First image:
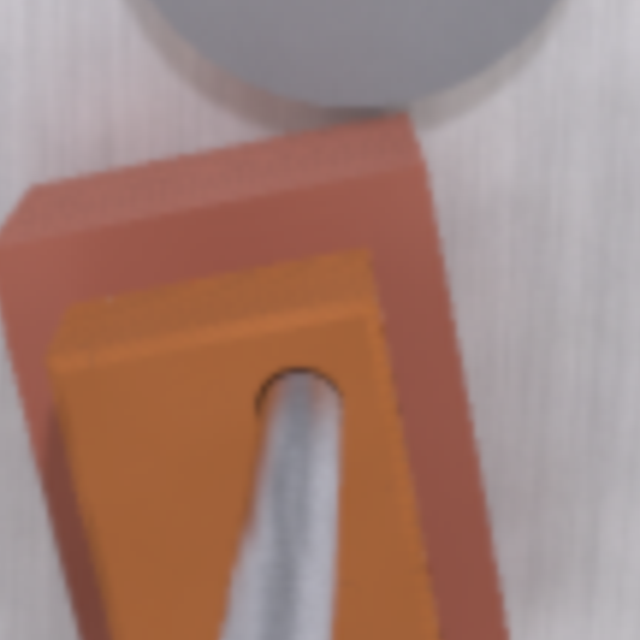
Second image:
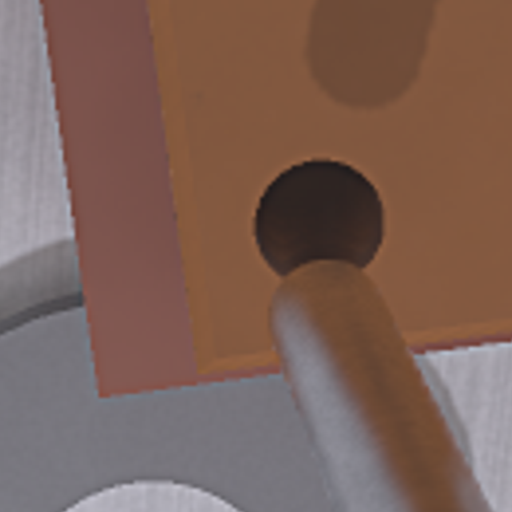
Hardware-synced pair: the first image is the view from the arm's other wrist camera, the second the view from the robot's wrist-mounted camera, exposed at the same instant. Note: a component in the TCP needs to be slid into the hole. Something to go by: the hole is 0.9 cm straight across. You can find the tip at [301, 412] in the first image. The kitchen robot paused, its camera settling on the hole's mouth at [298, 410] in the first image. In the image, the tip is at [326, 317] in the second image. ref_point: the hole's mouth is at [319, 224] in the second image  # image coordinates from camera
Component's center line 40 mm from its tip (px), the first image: [283, 574]
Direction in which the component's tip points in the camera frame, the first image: [0.05, -0.36, 0.93]
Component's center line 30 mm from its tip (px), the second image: [388, 458]
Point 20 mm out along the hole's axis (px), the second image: [345, 304]
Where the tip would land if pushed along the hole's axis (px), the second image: [312, 271]
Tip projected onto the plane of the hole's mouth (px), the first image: [301, 379]
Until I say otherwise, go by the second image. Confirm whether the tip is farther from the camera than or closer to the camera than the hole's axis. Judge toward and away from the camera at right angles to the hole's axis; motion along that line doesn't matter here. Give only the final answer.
Farther
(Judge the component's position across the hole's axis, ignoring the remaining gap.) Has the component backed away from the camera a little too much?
Yes
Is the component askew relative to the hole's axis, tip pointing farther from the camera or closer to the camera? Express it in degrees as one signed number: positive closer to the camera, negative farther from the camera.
0
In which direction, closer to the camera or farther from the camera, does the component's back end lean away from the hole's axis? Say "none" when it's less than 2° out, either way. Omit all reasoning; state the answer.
none
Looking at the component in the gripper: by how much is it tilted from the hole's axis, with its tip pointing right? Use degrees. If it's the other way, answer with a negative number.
-2
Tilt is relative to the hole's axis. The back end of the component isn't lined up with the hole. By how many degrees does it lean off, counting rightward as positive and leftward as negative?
+2°
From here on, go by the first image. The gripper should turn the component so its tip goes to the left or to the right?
So the tip goes to the left.
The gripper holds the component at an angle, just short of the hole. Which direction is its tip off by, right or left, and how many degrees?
Right, 2 degrees
